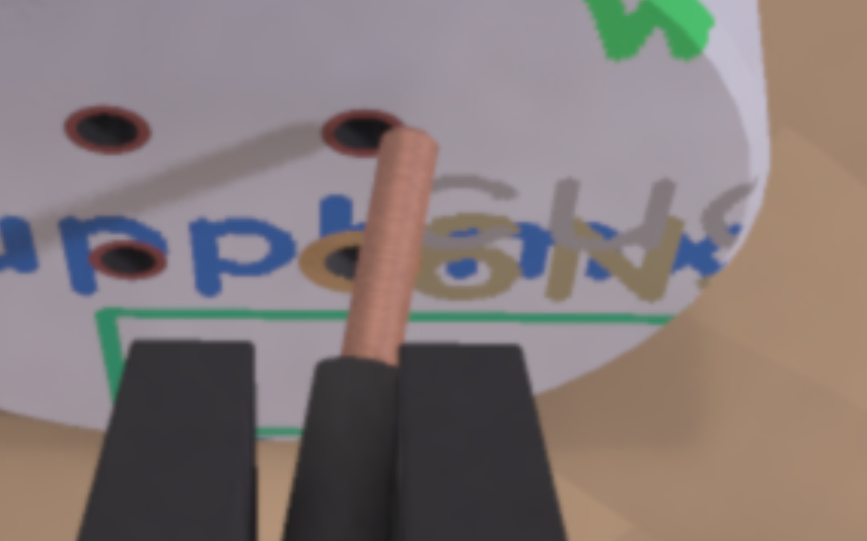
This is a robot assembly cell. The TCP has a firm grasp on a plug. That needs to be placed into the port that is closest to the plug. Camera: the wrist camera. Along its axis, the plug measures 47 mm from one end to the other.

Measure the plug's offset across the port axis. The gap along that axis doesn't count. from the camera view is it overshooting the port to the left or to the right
to the right
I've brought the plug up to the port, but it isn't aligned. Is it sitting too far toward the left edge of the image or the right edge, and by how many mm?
The right edge, 3.3 mm
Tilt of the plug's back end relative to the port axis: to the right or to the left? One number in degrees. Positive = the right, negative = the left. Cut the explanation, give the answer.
-9.7
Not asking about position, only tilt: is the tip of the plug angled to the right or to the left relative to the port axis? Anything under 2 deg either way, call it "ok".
right
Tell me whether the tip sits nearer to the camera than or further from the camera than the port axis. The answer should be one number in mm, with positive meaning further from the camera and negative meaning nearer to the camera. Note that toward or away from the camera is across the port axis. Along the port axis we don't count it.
-4.2
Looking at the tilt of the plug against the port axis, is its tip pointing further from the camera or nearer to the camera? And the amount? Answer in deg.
6.0 deg nearer
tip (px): [411, 136]
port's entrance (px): [364, 133]
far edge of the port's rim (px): [364, 150]
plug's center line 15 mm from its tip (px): [374, 335]
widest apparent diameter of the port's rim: 63 px
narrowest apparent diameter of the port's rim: 35 px
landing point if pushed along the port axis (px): [411, 99]
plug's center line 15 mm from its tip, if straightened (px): [412, 328]
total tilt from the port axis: 11.4 deg
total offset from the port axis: 5.3 mm
